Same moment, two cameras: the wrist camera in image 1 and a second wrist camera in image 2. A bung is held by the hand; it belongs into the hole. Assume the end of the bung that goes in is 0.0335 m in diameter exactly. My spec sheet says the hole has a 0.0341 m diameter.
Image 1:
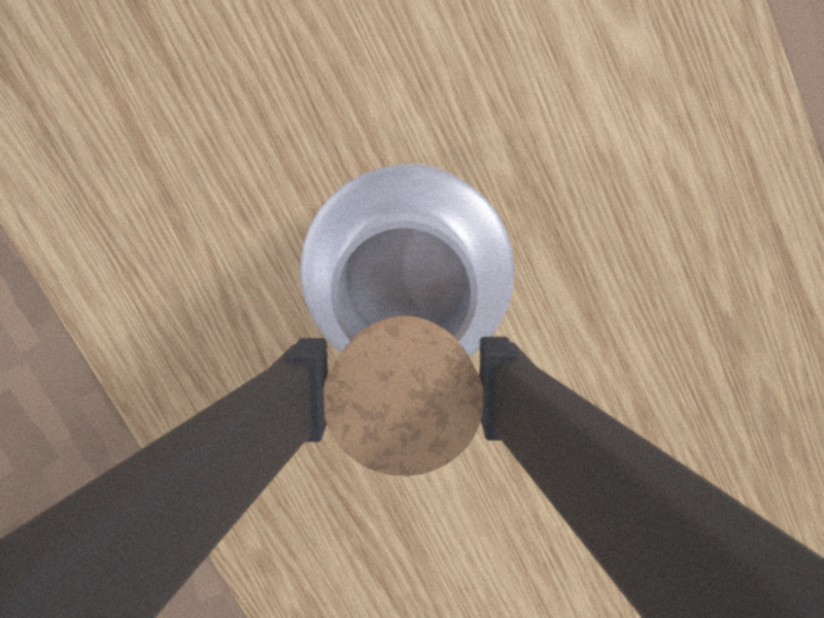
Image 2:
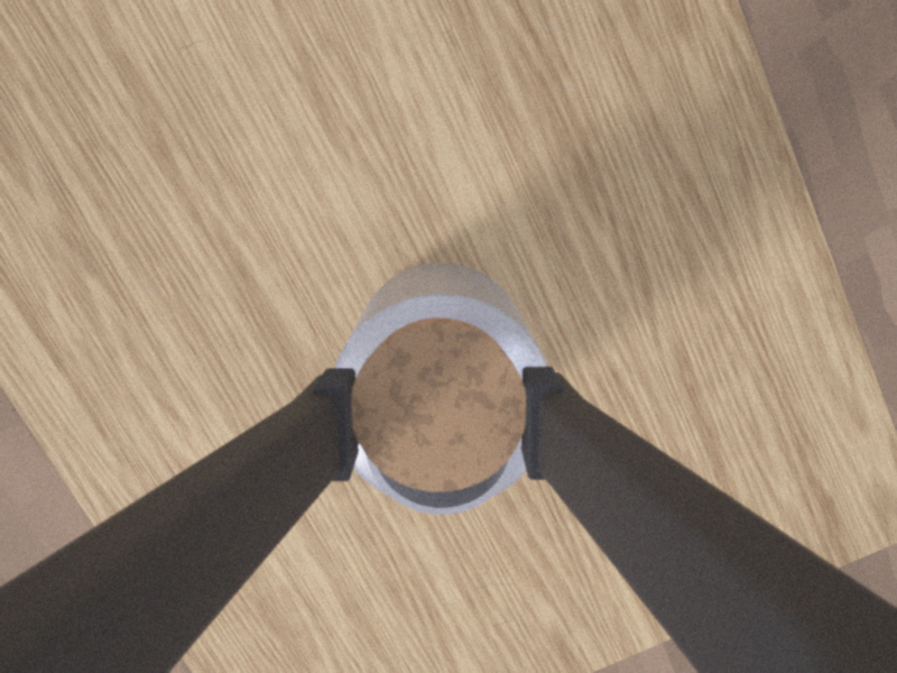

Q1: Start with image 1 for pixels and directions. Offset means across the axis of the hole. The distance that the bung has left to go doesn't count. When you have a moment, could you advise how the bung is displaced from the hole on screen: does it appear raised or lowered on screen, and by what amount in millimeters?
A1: Lowered, 18.4 mm
